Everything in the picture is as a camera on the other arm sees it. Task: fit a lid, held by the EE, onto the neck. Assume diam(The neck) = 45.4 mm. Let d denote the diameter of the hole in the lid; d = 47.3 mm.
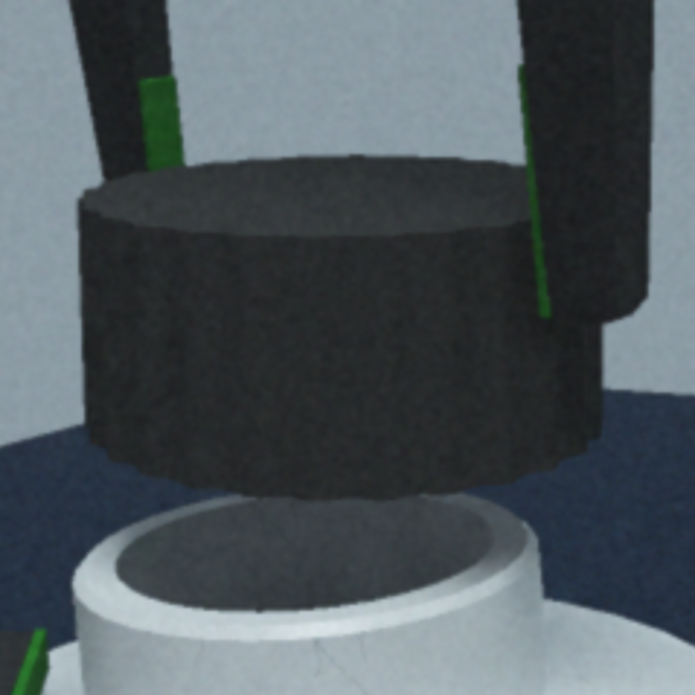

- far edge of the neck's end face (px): (301, 486)
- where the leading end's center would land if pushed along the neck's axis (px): (352, 529)
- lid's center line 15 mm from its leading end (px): (339, 265)
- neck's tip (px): (303, 545)
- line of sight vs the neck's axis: 73.0°
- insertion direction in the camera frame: [0.09, 1.00, 0.02]
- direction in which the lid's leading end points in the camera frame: [0.02, 1.00, 0.09]
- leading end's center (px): (341, 413)
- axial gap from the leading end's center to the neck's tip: 12 mm
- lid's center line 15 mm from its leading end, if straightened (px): (328, 264)
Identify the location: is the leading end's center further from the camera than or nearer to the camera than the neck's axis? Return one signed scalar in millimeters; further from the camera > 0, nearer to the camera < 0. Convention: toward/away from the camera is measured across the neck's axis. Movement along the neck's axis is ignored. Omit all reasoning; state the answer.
4
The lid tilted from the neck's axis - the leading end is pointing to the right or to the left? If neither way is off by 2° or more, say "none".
left
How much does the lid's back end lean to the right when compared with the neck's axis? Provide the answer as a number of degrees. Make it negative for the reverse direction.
4.0
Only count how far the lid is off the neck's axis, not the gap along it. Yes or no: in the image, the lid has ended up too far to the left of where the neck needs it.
No
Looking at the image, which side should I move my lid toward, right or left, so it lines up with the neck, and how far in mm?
Left, 5 mm
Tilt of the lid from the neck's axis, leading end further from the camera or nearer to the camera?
further
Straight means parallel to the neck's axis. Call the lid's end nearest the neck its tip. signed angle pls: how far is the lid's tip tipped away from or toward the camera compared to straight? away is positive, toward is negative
+4.0°
